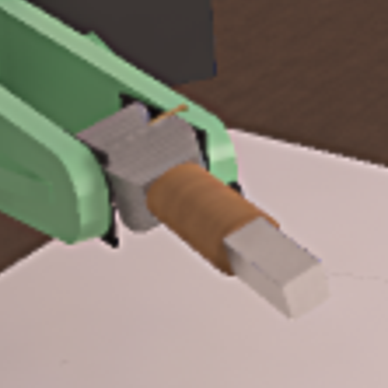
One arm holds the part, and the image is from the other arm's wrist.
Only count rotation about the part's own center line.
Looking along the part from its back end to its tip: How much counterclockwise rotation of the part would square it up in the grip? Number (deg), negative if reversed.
17
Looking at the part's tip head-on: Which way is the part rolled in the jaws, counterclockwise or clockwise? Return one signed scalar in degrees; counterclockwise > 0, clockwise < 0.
17
